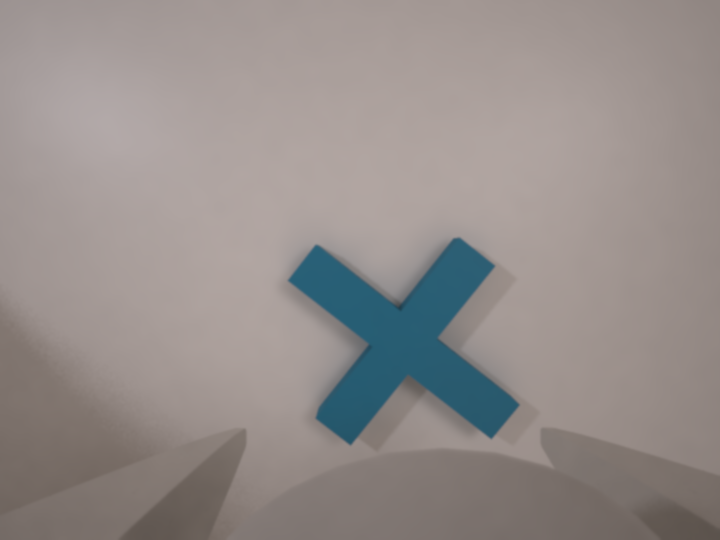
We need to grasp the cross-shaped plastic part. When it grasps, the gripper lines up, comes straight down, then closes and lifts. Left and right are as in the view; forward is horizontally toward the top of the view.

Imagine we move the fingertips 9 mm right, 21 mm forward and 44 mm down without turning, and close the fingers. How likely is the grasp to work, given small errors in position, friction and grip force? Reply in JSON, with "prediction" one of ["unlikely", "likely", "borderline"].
{"prediction": "unlikely"}
